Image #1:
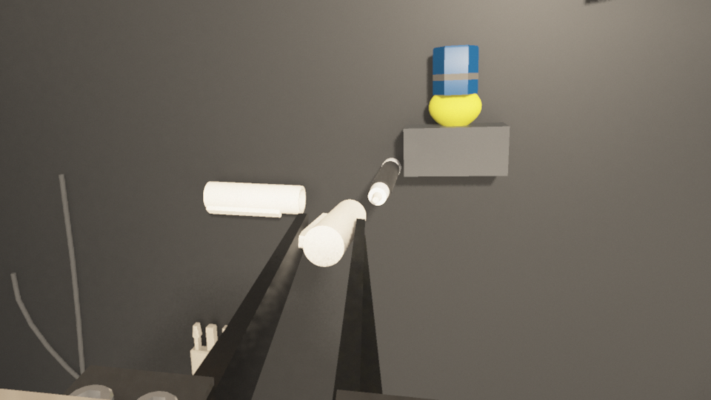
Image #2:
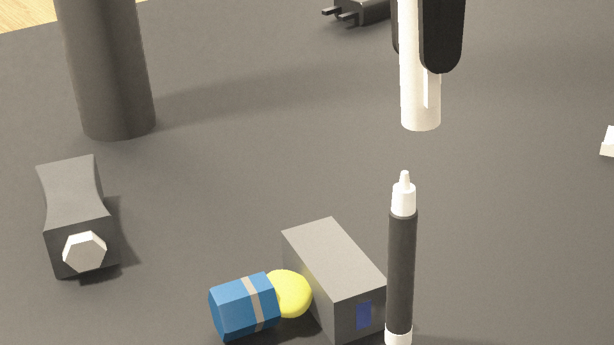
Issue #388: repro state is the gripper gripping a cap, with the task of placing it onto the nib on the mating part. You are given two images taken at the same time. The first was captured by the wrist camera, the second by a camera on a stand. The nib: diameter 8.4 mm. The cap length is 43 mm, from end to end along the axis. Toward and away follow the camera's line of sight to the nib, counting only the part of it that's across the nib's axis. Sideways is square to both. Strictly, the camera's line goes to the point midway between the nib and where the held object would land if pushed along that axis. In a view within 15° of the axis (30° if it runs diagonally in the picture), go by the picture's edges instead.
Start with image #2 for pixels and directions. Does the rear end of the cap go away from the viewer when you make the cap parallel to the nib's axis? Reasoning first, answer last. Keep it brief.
If it were straight, the cap would be seen about 63° from end-on
It's seen about 61° from end-on
Its rear end leans 63 - 61 = 2° toward the viewer, so its leading end points away from the viewer
Answer: Yes

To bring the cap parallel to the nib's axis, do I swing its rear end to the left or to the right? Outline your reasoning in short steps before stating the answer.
Leading end at [420, 122]
10 mm back along its center line: [420, 93]
If it were straight, that would be at [422, 93]
The difference has a component of 1.9 px to the left
At about 3.36 px/mm, that's 1.9 / 3.36 = 0.6 mm
Its rear end leans asin(0.6 / 10) = 3° that way, so its leading end points to the right
Answer: Right

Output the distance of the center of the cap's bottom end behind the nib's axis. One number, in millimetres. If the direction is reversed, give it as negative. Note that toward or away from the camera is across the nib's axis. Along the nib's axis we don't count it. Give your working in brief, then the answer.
Image #2: leading end at [420, 122], nib at [404, 172]
Image #1: leading end at [350, 215], nib at [375, 200]
Let g be the gap along the axis, d the offset away from image #2's camera, and s the offset to the right in image #2
s ≈ 4.4 mm
In image #2 it looks 15.5 mm out along the axis: 0.86 g + 0.51 d - 0.01 s = 15.5
In image #1 it looks -6.0 mm across the axis (right is positive): 0.99 d - 0.11 s = -6.0
Solving: g = 21.4 mm, d = -5.6 mm
Answer: -5.6

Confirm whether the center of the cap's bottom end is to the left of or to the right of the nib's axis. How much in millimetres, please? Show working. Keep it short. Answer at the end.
Leading end at [420, 122], nib at [404, 172]
Gap along the axis ≈ 21.4 mm
Pushed straight on, it lands at [417, 181]
Its miss has a component of 13.4 px to the right
Scale that way ≈ 3.07 px/mm
Offset = 13.4 / 3.07 = 4.4 mm
Answer: Right, 4.4 mm
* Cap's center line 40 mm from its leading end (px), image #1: [326, 243]
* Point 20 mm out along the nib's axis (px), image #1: [369, 212]
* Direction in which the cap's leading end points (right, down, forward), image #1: [0.17, -0.18, 0.97]
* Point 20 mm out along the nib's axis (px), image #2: [407, 118]
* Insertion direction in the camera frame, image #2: [0.04, 0.86, 0.51]
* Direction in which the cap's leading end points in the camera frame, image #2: [0.10, 0.84, 0.54]
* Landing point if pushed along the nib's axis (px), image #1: [358, 201]
